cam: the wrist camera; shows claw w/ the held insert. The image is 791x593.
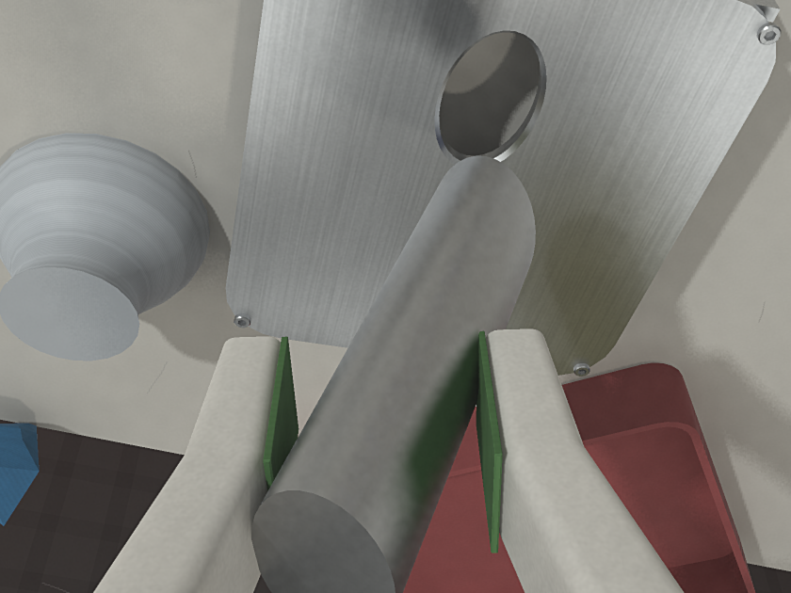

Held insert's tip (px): (482, 233)
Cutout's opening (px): (489, 104)
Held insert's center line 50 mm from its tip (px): (385, 439)
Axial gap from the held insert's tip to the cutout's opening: 42 mm
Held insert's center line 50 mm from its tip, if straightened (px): (505, 470)
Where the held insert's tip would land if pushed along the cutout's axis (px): (469, 101)
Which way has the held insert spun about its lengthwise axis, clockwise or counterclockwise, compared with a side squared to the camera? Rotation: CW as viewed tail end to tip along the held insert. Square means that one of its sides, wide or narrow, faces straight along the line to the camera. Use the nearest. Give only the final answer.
Counterclockwise
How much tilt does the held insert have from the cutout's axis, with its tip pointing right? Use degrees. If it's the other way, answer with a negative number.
19.2
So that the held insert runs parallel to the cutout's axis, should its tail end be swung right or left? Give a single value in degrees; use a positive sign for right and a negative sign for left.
19.2
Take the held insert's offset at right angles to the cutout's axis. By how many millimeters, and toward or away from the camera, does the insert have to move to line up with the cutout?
2 mm away from the camera.
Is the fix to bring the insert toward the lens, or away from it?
Away from the lens, 2 mm.
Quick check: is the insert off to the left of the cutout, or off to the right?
It's off to the left.
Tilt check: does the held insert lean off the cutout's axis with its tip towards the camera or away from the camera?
Away
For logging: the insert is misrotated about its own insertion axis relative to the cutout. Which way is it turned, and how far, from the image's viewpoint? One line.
counterclockwise 13.9 degrees
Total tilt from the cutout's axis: 20.3°
